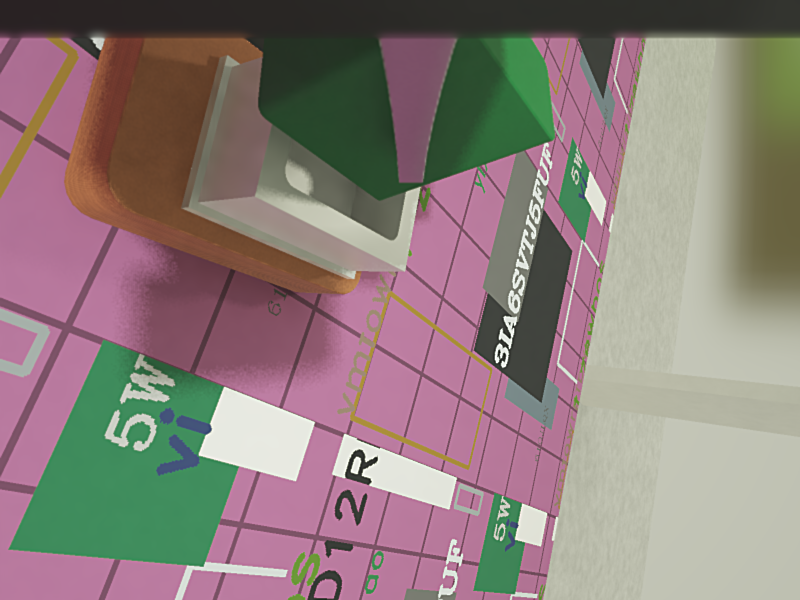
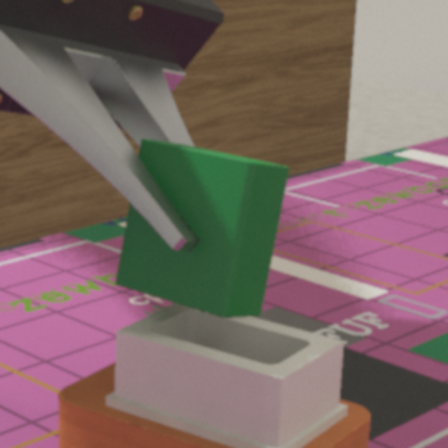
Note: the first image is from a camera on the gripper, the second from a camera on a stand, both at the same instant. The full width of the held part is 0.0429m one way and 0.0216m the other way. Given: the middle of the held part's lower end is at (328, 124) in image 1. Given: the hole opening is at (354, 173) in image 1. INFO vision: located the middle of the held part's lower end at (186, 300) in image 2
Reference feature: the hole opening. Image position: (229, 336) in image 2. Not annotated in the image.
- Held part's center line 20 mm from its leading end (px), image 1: (400, 92)
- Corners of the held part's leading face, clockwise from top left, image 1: (264, 28), (383, 133), (382, 204), (255, 113)
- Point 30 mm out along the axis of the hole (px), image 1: (453, 161)
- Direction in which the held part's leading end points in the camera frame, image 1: [-0.83, 0.20, 0.52]
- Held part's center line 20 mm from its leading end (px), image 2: (199, 235)
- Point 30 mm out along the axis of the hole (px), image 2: (233, 239)
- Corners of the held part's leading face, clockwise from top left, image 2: (111, 283), (153, 283), (264, 316), (224, 318)
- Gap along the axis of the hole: 6 mm
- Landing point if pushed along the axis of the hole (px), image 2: (186, 319)
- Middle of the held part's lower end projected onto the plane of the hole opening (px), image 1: (309, 128)
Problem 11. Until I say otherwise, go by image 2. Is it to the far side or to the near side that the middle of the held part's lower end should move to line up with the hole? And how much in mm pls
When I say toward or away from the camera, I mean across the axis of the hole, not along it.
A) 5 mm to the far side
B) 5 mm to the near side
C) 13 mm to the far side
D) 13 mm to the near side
D
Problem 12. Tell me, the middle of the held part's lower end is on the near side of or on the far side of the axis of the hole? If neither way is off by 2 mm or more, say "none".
Far side
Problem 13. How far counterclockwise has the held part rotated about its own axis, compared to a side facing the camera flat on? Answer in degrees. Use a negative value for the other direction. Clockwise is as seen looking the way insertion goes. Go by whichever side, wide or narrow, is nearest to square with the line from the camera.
-34
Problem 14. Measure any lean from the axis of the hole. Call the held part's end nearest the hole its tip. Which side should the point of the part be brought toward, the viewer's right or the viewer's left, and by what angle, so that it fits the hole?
The viewer's right, 9°
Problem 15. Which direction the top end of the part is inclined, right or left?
It is inclined to the right.
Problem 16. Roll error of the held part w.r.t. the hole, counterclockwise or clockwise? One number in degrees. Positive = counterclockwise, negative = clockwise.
-3
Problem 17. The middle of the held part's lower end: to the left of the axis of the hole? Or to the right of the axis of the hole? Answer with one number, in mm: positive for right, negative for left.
-13
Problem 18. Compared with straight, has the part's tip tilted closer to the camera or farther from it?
Closer to the camera.
